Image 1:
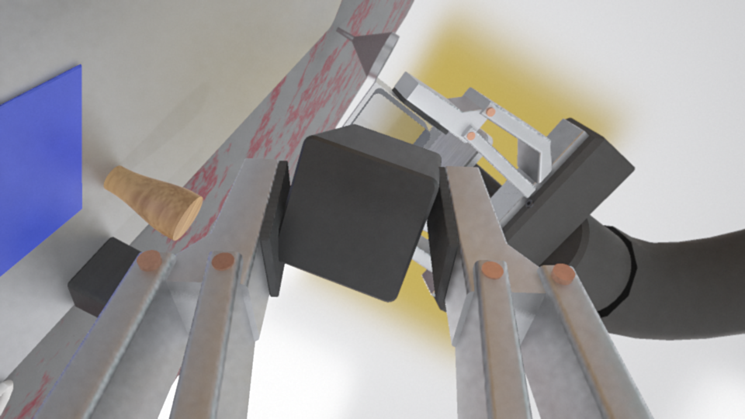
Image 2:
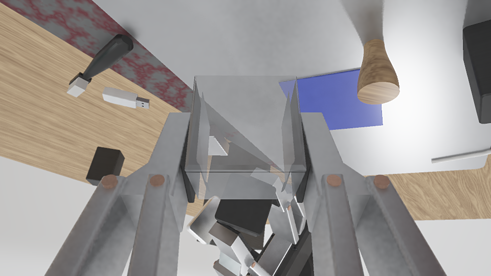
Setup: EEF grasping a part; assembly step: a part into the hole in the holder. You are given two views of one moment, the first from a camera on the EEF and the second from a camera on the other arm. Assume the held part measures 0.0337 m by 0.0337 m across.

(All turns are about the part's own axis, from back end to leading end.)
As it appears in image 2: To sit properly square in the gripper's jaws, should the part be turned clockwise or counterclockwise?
clockwise
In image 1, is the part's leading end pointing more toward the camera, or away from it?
away
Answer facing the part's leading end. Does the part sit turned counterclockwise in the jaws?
yes
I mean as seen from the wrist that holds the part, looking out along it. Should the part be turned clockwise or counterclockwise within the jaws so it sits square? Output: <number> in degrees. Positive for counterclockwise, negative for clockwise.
16
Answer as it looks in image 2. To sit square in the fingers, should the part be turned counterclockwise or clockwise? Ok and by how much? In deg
clockwise, 16°
